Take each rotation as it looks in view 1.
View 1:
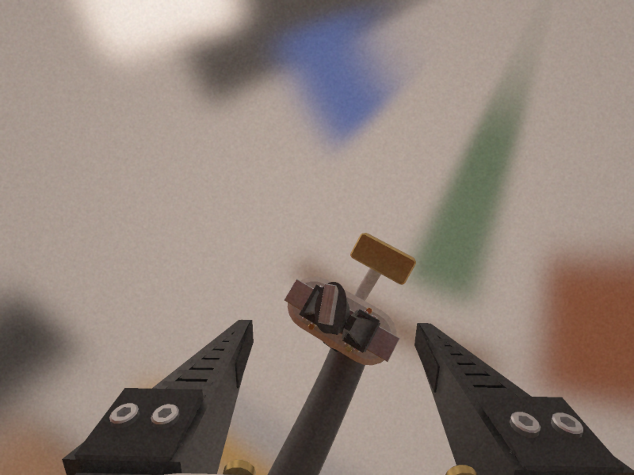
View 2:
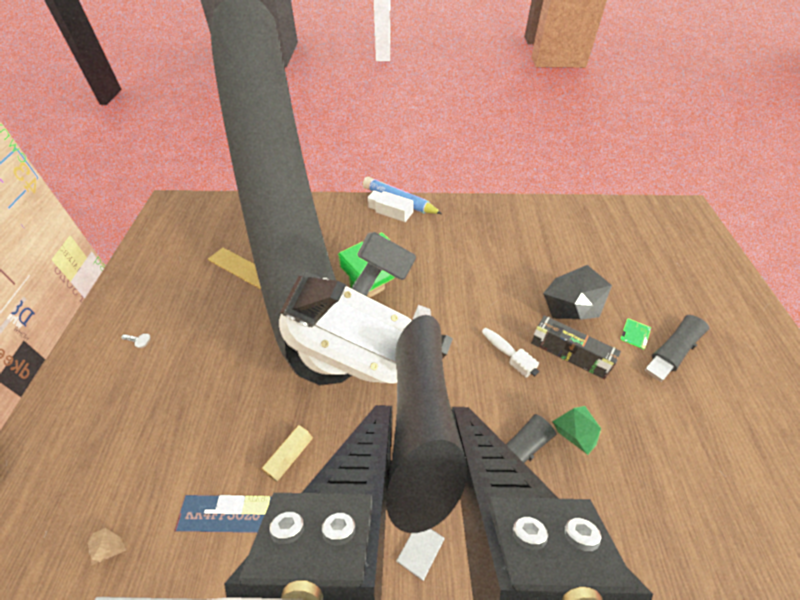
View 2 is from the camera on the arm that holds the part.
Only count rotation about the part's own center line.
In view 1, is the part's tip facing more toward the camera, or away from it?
toward

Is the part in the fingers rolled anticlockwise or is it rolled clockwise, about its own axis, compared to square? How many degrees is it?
anticlockwise, 20°
